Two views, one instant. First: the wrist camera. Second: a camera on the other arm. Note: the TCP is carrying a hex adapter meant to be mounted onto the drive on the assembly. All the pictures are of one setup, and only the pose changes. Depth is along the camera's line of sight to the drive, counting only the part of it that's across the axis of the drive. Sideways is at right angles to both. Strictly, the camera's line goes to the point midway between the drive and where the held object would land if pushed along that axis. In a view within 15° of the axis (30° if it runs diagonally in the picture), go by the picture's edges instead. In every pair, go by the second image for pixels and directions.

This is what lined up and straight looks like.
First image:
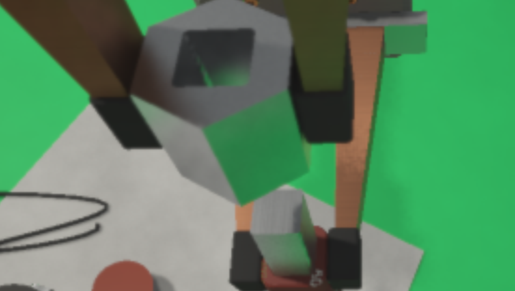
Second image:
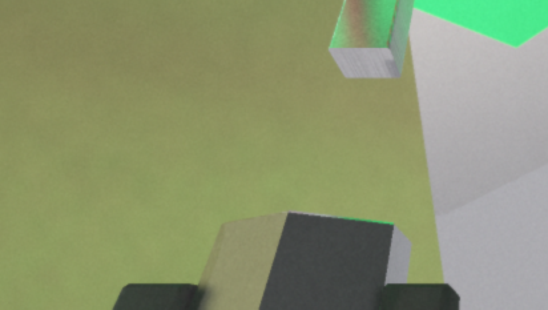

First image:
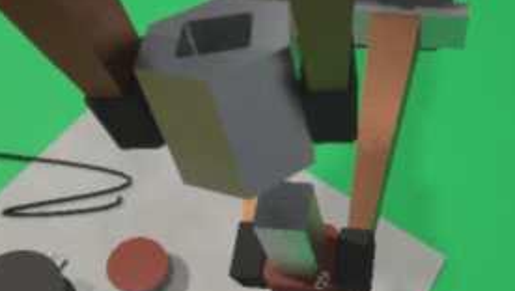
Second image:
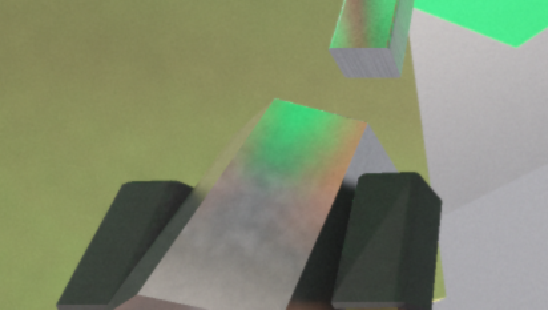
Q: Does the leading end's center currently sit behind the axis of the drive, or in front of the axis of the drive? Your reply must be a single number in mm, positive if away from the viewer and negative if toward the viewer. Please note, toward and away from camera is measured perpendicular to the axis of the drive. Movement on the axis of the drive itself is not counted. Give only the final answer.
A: -0.8
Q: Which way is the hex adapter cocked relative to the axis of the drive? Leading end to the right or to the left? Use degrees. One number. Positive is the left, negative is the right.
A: -11
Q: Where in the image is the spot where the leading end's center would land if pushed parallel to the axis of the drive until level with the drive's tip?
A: (346, 58)

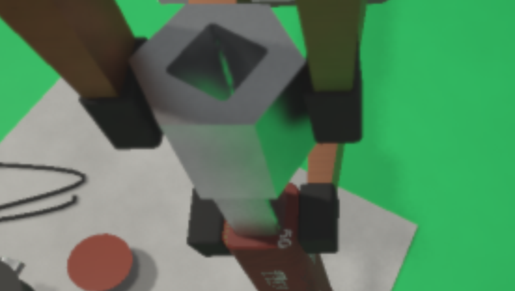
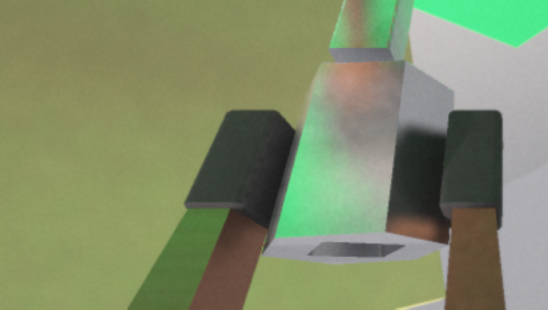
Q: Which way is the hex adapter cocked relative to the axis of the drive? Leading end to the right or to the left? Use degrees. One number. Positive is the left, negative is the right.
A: +3
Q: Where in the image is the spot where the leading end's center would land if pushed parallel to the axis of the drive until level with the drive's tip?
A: (386, 64)

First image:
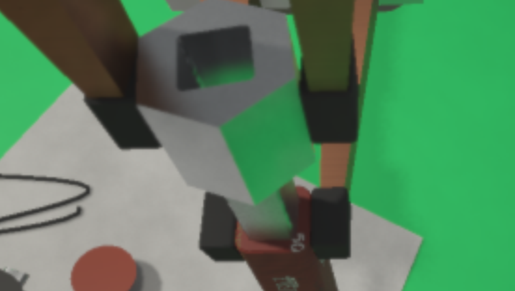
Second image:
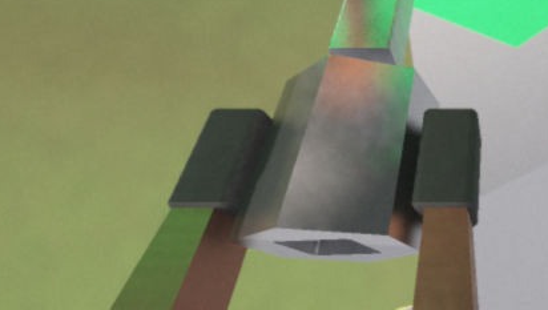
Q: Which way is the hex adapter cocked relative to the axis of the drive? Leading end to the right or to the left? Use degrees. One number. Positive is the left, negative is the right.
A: 0
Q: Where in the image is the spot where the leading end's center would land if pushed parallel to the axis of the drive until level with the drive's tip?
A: (373, 63)

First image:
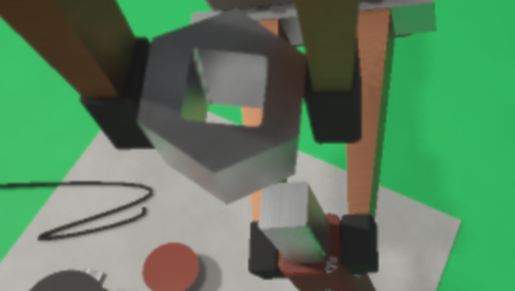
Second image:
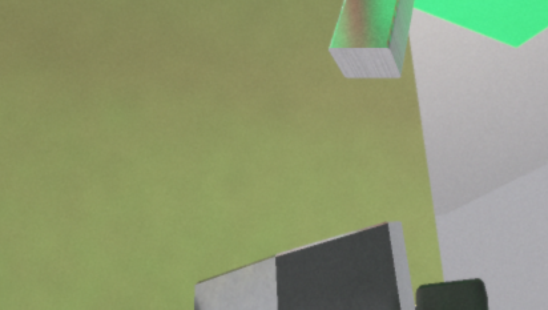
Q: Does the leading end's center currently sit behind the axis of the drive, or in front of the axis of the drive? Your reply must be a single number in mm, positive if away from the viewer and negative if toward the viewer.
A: -0.8
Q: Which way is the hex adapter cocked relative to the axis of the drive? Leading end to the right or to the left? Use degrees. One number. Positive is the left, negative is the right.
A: +20
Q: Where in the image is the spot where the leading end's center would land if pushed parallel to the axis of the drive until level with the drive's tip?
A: (360, 60)

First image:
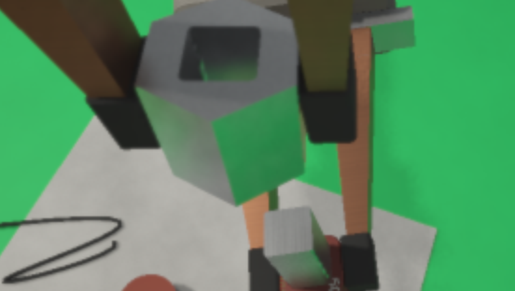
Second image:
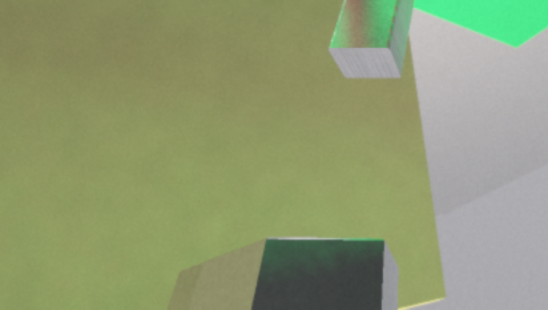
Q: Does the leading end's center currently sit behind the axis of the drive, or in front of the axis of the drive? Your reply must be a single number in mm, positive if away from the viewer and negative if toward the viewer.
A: -4.2
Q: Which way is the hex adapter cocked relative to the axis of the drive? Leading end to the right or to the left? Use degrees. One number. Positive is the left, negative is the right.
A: +7
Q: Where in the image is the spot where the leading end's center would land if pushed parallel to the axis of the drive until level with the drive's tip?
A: (358, 52)
